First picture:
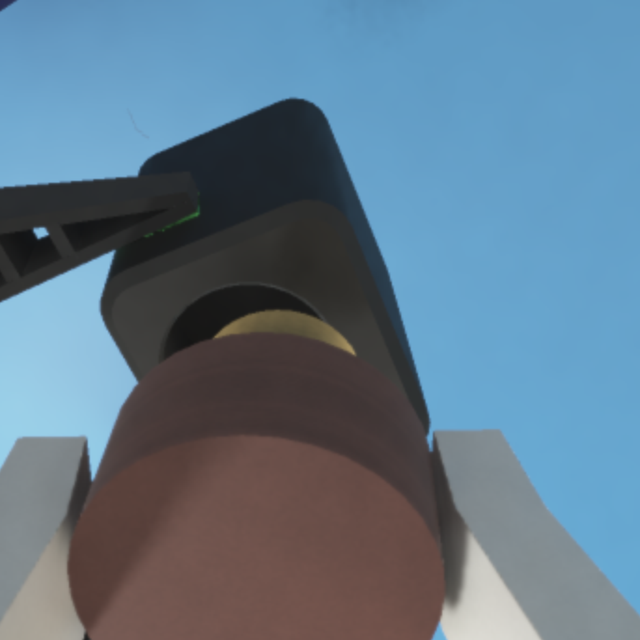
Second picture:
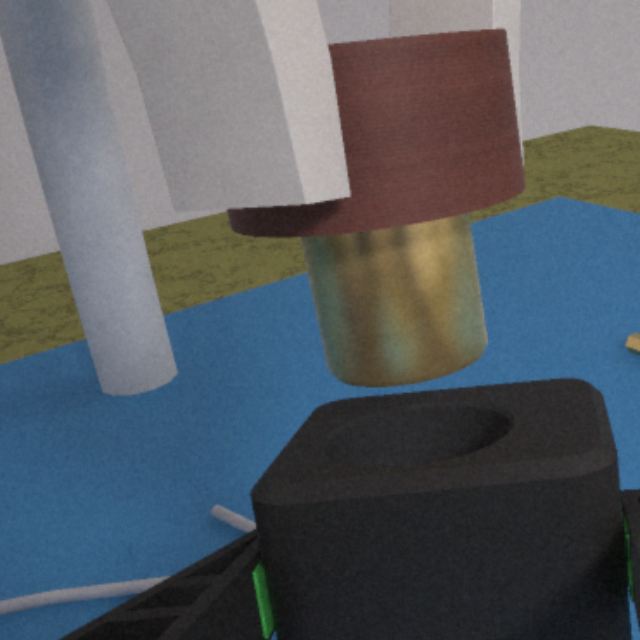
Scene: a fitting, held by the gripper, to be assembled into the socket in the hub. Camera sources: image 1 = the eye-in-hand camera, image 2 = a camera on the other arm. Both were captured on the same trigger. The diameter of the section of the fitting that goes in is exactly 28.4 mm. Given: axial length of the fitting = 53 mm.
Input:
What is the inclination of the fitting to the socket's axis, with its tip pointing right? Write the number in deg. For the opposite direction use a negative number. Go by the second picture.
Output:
2.3
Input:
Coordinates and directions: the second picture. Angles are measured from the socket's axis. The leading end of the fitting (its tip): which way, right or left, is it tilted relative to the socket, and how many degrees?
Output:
Right, 2.3°
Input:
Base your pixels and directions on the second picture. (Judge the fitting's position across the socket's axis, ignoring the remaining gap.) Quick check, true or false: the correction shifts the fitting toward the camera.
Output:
True
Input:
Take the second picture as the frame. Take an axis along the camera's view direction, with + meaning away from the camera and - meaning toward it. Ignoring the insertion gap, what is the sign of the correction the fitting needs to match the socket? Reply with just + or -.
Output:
-
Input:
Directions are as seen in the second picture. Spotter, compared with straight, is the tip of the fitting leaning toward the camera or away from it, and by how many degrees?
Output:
Away from the camera, 4.6°
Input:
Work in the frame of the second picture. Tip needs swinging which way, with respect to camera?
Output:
Toward the camera.
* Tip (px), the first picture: (281, 379)
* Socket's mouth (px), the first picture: (249, 364)
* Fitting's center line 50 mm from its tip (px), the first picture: (257, 574)
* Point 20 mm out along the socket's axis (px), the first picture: (249, 422)
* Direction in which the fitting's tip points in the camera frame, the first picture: [0.05, -0.51, 0.86]
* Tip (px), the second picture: (409, 358)
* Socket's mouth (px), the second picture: (418, 430)
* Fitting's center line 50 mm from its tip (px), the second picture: (358, 66)
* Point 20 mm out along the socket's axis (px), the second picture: (404, 319)
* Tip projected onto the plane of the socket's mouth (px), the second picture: (418, 419)
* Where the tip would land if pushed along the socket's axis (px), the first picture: (279, 347)
